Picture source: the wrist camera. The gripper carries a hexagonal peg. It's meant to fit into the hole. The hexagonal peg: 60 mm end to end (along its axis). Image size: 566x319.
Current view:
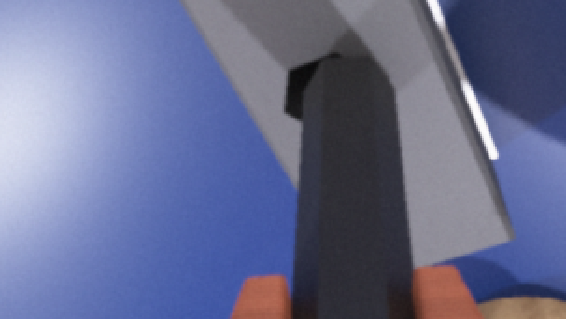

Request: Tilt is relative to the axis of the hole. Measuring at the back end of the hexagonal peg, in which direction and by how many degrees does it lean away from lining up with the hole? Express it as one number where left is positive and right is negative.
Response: +2°

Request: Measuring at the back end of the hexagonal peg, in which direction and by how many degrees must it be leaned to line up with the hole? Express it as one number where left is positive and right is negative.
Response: -2°

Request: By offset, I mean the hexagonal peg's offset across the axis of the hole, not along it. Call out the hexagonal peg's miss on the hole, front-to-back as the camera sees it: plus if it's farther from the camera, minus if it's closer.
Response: -1.7 mm

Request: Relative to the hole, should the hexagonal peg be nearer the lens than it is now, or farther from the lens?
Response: Farther

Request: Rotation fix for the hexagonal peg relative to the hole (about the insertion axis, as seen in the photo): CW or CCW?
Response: CCW

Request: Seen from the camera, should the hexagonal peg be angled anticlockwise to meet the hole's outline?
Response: Yes

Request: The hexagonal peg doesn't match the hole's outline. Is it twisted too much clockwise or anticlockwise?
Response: clockwise

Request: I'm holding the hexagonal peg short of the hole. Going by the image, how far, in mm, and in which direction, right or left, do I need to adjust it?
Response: 3.2 mm, left

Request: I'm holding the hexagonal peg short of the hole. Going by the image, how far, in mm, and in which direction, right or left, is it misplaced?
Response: 3.2 mm, right

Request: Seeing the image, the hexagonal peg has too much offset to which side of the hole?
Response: The right
